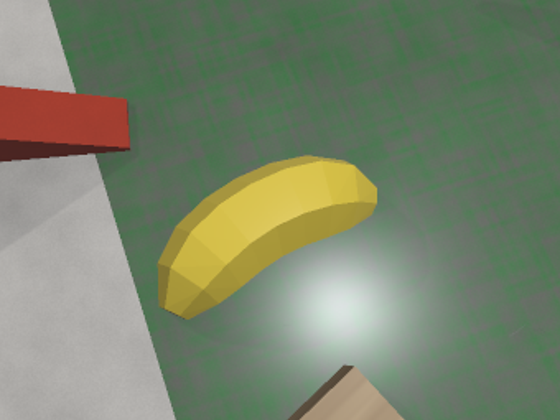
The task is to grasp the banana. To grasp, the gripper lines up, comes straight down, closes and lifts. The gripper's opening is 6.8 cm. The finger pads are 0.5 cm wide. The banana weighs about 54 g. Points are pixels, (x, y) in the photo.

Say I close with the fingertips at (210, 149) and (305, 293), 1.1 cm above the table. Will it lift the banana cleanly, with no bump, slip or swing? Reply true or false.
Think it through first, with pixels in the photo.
Way in: clear.
The fingers overlap it by 2.0 cm from their tips.
Width at the pads: 3.4 cm
Once gripped, the pads press on it head-on.
Weight: about 54 g
Center of mass: (262, 224), 0.3 cm horizontally from the middle of where it's gripped
The pads can hold that.
Answer: true
